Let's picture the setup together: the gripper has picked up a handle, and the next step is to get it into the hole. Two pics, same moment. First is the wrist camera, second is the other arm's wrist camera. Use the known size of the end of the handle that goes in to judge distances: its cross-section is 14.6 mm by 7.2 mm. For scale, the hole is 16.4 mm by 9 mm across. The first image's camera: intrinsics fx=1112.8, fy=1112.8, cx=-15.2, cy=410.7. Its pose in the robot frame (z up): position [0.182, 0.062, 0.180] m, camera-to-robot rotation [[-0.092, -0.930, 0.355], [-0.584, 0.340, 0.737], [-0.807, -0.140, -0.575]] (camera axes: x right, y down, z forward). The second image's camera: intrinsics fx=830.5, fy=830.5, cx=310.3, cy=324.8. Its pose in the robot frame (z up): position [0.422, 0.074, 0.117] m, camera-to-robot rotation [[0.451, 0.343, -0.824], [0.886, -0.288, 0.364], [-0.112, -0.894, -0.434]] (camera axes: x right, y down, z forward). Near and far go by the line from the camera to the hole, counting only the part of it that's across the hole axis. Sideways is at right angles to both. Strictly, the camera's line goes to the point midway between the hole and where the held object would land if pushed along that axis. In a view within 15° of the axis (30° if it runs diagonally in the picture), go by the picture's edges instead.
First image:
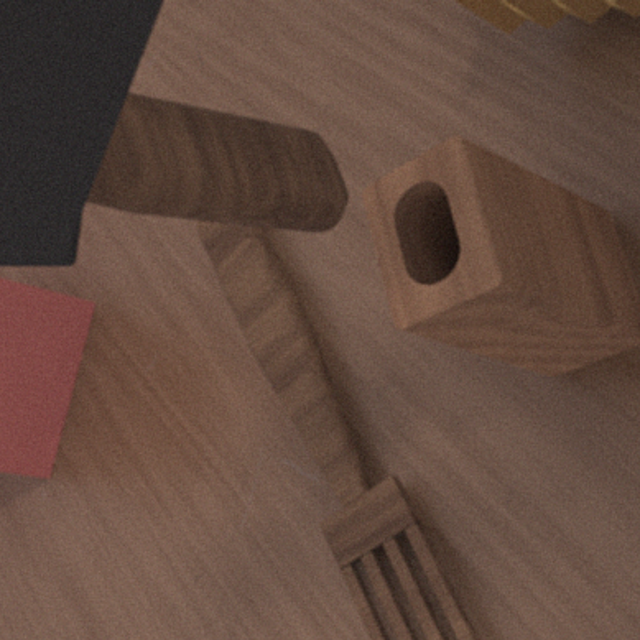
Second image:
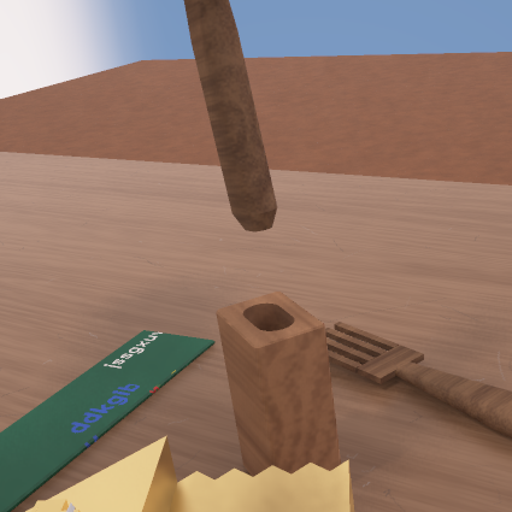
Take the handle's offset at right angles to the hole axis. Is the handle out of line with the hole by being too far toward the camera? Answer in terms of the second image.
Yes
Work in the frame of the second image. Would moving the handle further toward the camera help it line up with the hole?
No
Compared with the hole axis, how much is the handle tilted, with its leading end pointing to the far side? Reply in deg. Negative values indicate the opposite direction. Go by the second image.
-10
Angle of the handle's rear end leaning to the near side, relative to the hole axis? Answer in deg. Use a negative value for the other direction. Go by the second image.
-10
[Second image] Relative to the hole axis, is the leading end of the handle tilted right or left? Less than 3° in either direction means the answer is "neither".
Right
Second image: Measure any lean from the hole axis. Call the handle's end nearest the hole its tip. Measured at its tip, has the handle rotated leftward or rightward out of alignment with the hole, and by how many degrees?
Rightward, 5°
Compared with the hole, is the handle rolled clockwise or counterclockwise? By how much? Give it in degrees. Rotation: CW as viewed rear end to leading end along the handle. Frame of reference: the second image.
1° counterclockwise
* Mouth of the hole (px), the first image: (426, 232)
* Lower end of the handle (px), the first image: (329, 184)
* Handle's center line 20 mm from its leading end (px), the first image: (238, 169)
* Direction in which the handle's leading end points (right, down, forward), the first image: [0.77, -0.04, 0.64]
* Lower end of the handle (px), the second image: (258, 228)
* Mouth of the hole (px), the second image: (268, 316)
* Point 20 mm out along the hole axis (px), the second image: (256, 235)
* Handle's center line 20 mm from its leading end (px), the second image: (237, 136)
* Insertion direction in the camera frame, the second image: [0.11, 0.89, 0.43]
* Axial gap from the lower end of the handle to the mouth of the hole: 22 mm
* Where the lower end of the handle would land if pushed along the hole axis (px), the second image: (272, 319)
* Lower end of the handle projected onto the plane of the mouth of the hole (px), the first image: (422, 222)
